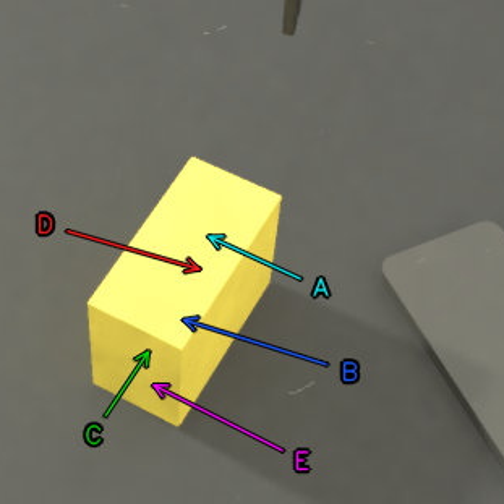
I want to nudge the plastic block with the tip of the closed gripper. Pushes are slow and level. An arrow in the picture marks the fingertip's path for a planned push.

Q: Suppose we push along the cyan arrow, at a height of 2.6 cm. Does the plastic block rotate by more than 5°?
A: Yes.
